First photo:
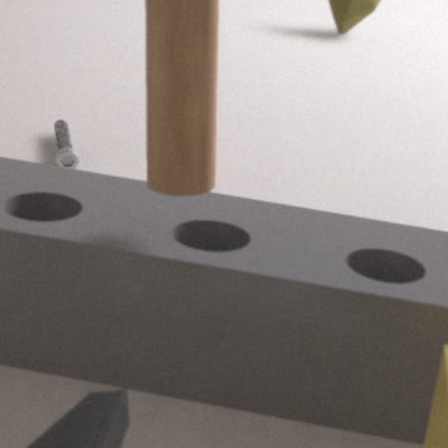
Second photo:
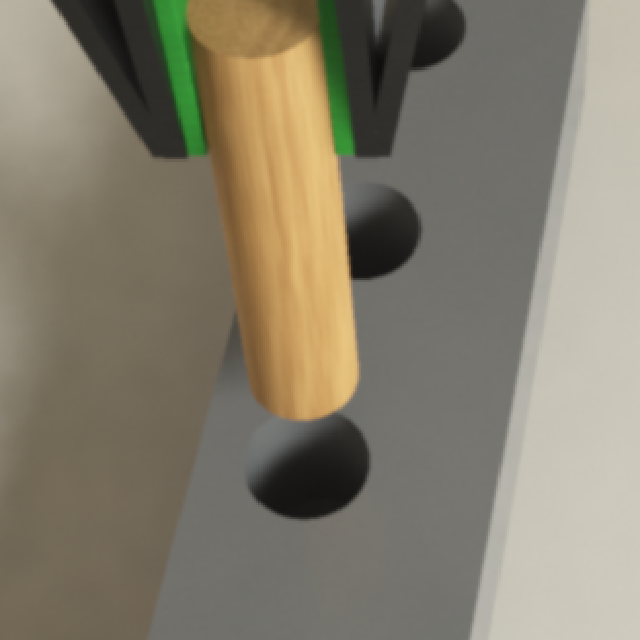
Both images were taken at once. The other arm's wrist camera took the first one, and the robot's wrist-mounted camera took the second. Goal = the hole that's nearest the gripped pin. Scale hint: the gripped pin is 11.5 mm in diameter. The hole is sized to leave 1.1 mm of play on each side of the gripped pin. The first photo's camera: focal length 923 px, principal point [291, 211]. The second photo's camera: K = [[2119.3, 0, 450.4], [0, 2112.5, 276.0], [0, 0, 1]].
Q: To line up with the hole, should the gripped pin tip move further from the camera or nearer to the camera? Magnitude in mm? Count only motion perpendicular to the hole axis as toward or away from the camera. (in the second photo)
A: nearer, 5.8 mm
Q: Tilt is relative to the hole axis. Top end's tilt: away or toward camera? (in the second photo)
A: away
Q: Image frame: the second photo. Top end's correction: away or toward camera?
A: toward
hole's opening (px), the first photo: [211, 235]
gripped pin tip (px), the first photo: [181, 184]
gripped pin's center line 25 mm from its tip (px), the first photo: [182, 36]
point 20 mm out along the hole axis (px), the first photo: [222, 124]
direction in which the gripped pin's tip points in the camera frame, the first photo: [-0.05, 0.93, 0.37]
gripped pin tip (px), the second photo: [303, 374]
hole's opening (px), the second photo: [306, 462]
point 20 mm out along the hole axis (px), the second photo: [291, 369]
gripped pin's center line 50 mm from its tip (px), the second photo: [260, 51]
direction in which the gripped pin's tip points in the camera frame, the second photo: [0.02, 0.60, 0.80]
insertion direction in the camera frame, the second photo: [0.02, 0.54, 0.84]
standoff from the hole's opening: 8.8 mm
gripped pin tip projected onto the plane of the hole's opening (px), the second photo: [309, 414]
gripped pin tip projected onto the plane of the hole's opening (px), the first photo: [177, 231]
